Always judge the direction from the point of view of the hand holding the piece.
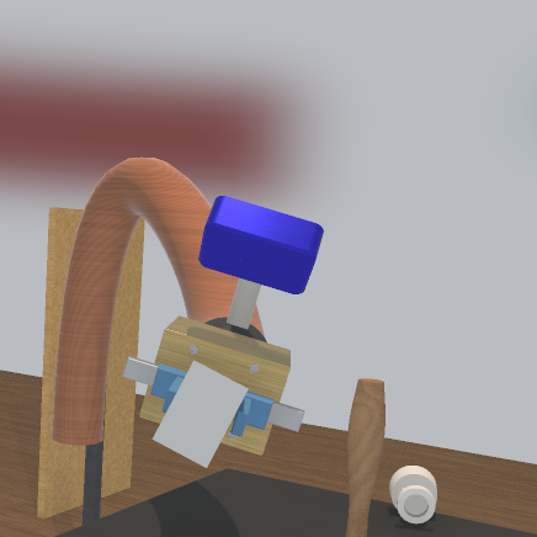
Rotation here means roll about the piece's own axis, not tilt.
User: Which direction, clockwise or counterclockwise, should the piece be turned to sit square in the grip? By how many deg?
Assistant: clockwise, 10 degrees

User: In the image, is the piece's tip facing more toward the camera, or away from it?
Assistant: toward

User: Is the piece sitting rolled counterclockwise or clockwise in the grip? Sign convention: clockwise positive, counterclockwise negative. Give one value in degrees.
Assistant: -10
